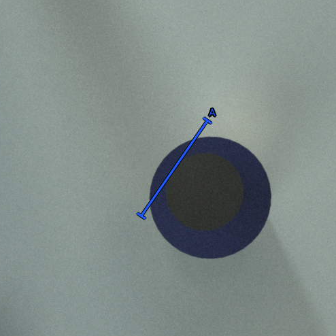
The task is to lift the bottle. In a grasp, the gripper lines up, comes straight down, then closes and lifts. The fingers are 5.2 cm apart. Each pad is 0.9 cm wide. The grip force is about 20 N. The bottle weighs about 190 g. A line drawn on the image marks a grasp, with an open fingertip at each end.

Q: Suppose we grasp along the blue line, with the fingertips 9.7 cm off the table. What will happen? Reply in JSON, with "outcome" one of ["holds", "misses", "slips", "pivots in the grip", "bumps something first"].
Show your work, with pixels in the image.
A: Open fingertips: [141, 215] and [207, 120]
Way in: clear.
The fingers overlap it by 0.7 cm from their tips.
They meet a corner or a slope.
That's too steep for friction to hold.
Answer: {"outcome": "slips"}
